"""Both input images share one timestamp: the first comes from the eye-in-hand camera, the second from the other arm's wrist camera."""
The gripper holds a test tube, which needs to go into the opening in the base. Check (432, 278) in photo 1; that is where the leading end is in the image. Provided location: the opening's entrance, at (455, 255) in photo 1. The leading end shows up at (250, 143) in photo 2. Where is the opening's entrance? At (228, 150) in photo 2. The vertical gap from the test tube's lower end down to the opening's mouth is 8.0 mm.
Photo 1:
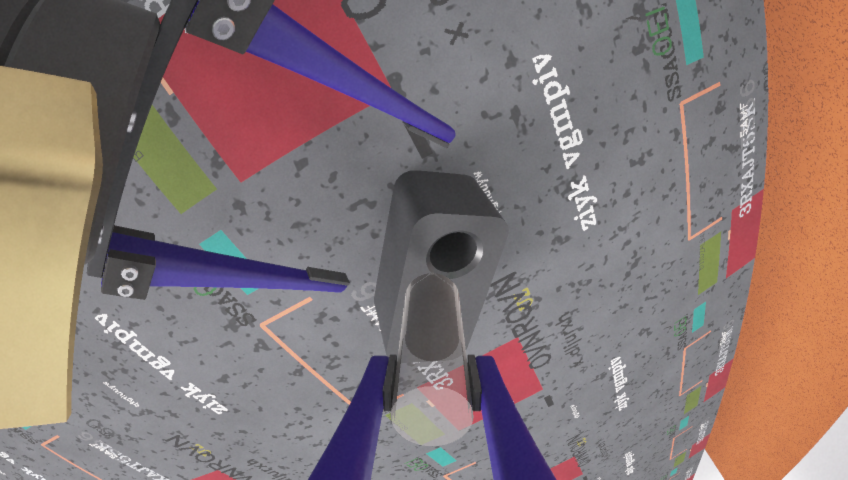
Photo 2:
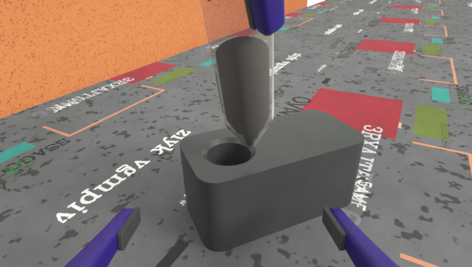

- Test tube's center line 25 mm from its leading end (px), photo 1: (432, 308)
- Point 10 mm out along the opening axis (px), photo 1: (462, 270)
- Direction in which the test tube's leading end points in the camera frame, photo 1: [0.00, -0.34, 0.94]
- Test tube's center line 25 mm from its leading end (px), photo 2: (246, 99)
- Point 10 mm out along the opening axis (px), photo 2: (228, 130)
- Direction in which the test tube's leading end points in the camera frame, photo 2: [0.10, 0.65, 0.76]
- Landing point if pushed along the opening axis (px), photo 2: (250, 159)
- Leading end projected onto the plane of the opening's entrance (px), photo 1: (427, 265)
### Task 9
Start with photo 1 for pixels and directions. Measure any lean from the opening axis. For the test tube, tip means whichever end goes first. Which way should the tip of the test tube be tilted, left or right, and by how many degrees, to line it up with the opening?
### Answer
Left, 8 degrees
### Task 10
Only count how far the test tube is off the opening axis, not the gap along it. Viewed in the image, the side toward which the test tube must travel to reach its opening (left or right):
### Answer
Right
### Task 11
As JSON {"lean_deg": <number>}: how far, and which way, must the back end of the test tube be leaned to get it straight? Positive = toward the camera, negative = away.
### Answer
{"lean_deg": -20}
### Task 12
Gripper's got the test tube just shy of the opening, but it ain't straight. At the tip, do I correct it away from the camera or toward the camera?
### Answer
Toward
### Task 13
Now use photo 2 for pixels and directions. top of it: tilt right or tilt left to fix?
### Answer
right
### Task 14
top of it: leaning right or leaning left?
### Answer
left
